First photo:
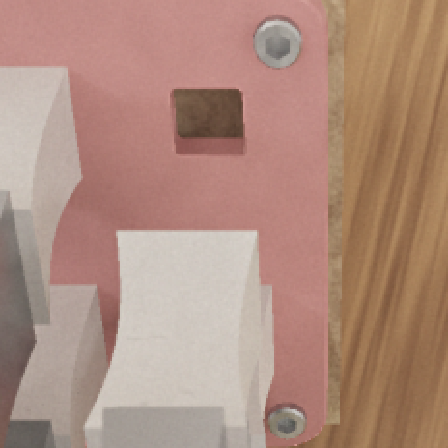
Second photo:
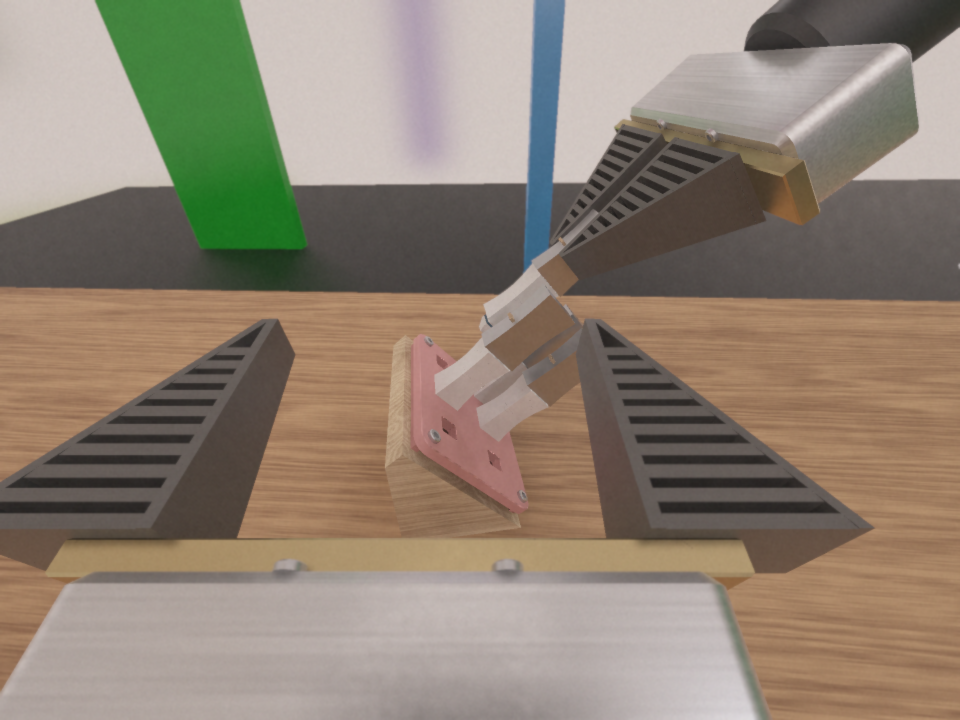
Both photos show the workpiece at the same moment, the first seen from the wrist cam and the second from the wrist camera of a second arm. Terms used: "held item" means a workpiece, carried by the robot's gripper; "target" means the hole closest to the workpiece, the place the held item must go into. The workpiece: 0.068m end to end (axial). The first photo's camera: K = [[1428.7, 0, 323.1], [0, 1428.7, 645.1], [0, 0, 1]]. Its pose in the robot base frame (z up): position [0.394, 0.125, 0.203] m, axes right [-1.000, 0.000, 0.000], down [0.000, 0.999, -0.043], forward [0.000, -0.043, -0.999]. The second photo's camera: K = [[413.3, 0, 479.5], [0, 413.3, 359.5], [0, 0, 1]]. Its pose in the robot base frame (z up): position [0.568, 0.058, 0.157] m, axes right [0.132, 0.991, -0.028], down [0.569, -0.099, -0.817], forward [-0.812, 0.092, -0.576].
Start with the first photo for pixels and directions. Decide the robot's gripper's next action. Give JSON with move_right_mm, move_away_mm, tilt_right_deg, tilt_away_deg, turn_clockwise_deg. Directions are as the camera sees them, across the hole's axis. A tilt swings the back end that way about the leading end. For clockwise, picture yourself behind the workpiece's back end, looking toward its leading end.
{"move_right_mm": -0.1, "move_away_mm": 0.1, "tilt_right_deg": 0, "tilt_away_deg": 0, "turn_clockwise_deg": 0}
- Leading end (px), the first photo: (196, 247)
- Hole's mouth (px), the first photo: (208, 123)
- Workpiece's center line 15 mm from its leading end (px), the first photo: (187, 336)
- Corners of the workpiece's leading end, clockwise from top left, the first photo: (175, 230), (214, 230), (216, 264), (178, 264)
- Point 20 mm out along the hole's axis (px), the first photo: (197, 220)
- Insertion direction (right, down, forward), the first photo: [0.00, -0.75, 0.66]
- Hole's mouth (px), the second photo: (442, 363)
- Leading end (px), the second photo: (482, 330)
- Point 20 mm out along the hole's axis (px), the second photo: (474, 338)
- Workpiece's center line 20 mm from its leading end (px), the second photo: (516, 303)
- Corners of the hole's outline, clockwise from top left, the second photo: (436, 353), (448, 363), (449, 373), (437, 363)
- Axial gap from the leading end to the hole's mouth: 25.1 mm
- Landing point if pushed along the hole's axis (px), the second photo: (442, 363)
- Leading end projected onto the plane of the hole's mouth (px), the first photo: (209, 122)
